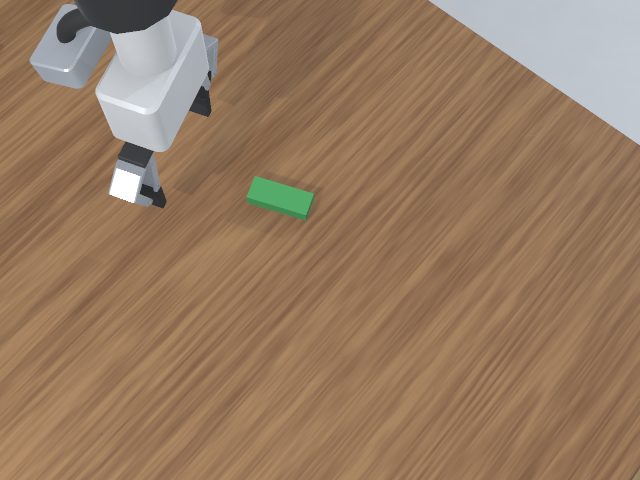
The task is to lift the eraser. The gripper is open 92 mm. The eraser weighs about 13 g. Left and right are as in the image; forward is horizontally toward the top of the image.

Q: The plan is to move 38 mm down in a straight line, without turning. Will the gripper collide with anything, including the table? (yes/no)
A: yes
